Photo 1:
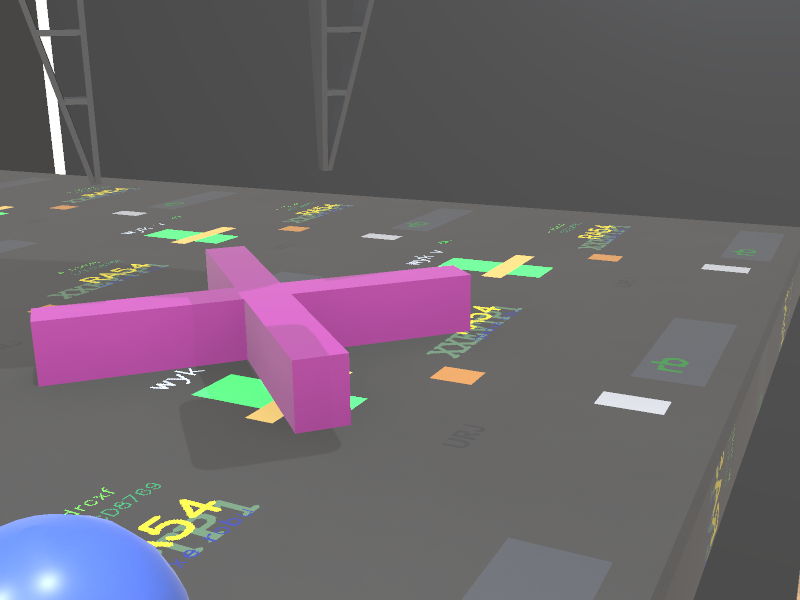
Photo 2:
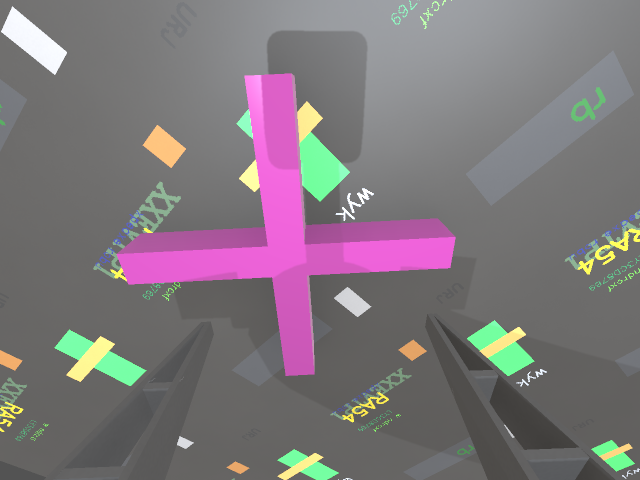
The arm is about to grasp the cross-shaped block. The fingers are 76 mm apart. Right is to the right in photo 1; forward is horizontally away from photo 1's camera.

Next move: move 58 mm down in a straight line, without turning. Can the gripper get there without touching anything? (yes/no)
no
